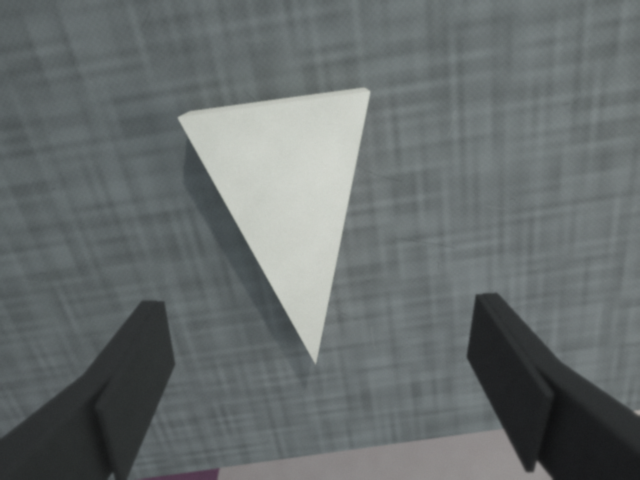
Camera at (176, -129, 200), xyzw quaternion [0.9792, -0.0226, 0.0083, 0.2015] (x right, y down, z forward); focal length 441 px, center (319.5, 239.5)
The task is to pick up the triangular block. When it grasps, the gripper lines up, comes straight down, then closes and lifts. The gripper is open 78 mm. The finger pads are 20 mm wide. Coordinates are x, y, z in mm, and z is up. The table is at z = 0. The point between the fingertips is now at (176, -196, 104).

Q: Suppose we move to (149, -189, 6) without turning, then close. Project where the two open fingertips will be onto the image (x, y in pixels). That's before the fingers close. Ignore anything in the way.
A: (169, 196) and (339, 193)

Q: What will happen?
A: A finger hits the triangular block on the way in.
